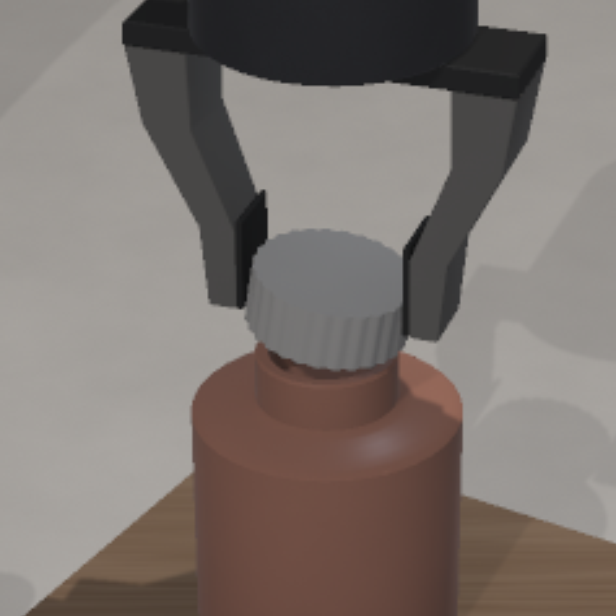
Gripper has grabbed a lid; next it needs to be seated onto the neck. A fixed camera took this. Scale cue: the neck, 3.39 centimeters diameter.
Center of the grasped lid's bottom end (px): (326, 323)
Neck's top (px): (326, 349)
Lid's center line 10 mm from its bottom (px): (332, 287)
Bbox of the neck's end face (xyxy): [257, 315, 395, 384]
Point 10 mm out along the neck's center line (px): (326, 311)
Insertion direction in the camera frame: [0.01, 0.84, 0.54]
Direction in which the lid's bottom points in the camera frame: [-0.14, 0.80, 0.58]
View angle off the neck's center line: 60°
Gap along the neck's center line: 7 mm
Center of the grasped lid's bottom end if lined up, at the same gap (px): (326, 323)
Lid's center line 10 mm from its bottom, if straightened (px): (326, 286)

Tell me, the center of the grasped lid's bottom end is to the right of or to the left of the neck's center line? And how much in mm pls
0 mm

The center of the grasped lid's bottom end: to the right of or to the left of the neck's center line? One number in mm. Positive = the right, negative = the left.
0

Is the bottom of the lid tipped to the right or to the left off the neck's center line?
Left

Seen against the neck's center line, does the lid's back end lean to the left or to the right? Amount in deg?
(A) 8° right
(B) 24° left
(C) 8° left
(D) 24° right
A

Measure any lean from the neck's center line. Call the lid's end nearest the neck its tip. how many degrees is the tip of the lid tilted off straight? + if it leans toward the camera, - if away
-3°

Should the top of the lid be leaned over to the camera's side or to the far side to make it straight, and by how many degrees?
To the far side, 3 degrees.
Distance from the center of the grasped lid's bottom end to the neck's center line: 0 mm
